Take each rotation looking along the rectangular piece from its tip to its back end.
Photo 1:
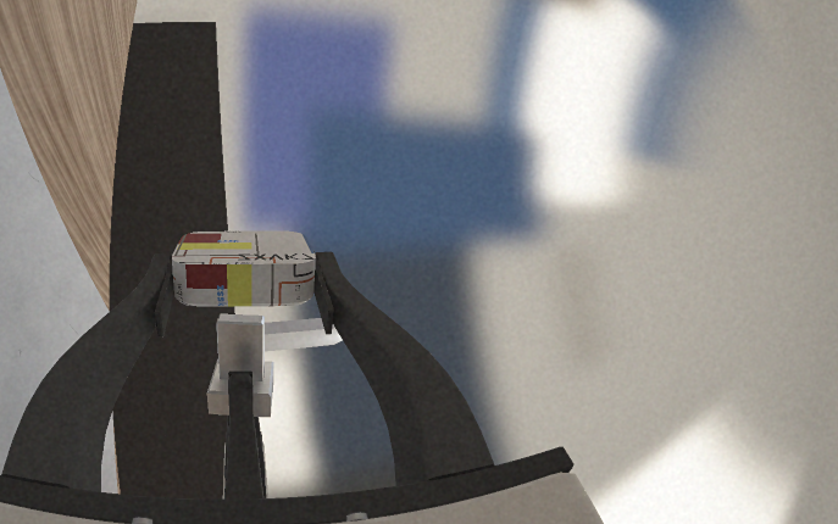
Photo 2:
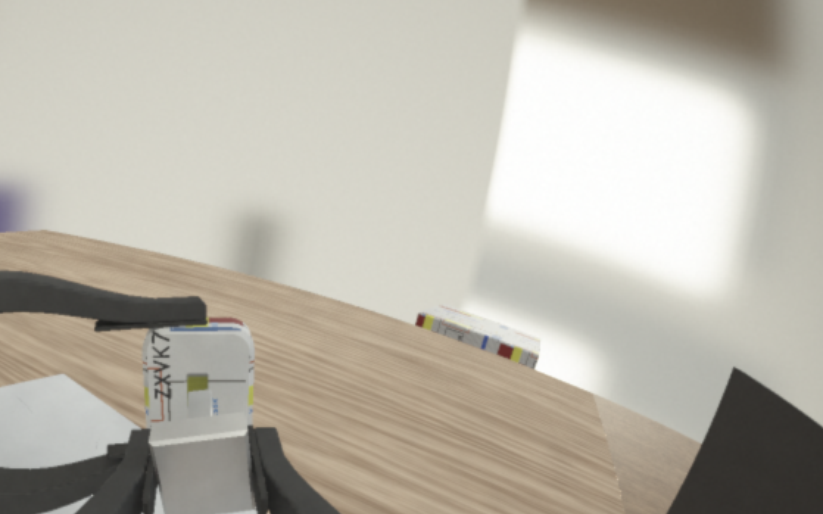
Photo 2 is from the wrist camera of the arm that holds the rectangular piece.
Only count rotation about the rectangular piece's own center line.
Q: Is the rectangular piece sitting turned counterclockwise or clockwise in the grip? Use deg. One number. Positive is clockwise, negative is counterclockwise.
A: 7
